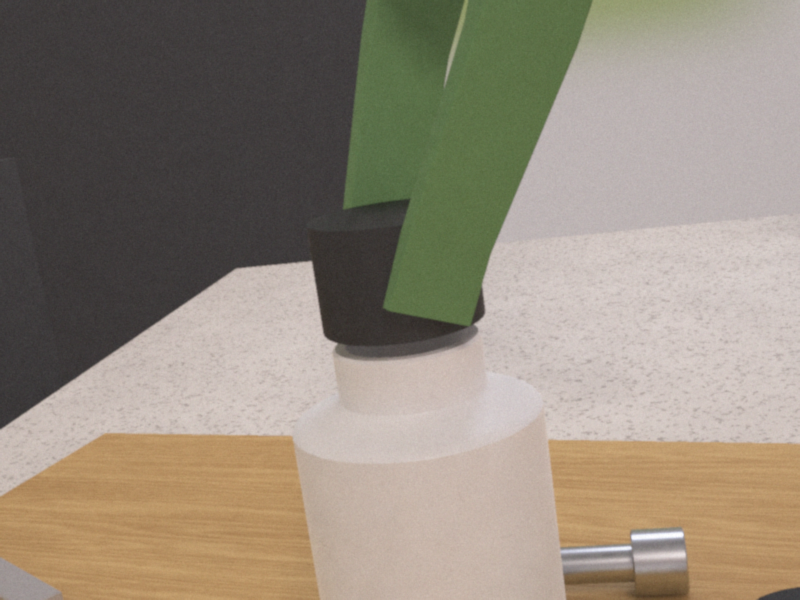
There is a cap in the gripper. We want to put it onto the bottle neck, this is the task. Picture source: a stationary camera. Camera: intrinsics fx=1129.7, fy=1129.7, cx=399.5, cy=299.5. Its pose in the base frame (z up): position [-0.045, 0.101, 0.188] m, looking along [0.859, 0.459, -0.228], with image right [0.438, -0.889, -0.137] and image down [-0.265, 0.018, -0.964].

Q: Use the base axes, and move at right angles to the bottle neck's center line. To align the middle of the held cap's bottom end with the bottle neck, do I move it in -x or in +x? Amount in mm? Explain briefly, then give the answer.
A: Move right ≈ -0.1 mm, along [0.47, -0.88, 0.00]
Move away from the camera ≈ -0.1 mm, along [0.88, 0.47, 0.00]
x: -0.1 × 0.47 + -0.1 × 0.88 = -0.1 mm
Answer: -x, 0.1 mm
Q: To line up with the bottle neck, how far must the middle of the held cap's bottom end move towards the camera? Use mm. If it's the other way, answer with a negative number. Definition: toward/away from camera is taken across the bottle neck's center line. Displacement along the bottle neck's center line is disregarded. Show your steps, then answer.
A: Leading end at (404, 322), bottle neck at (406, 338)
Gap along the axis ≈ 4.7 mm
Pushed straight on, it lands at (406, 338)
Its miss has a component of 0.1 px away from the camera
Scale that way ≈ 0.96 px/mm
Offset = 0.1 / 0.96 = 0.1 mm
Answer: 0.1
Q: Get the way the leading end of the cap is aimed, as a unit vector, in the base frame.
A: [0.00, 0.00, -1.00]
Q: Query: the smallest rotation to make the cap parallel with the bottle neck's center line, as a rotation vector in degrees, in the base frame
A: [0, 0, 0]
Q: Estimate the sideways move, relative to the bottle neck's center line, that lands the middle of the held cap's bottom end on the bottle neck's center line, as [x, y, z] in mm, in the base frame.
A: [-0.1, 0.0, 0.0]
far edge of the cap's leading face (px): (401, 303)
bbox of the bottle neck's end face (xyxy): [335, 318, 478, 361]
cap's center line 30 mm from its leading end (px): (389, 213)
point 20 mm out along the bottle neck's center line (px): (396, 267)
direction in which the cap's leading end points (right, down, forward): [0.14, 0.96, 0.23]
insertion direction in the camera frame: [0.14, 0.96, 0.23]
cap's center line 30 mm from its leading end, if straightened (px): (389, 213)
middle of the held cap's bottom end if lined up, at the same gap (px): (404, 322)
